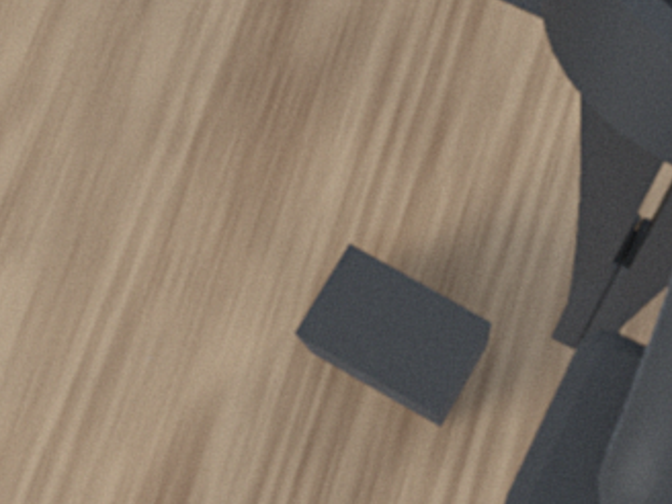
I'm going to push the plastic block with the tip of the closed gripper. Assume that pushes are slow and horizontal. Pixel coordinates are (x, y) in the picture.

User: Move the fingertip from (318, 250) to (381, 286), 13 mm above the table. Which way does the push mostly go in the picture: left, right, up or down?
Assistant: right

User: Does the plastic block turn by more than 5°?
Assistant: Yes
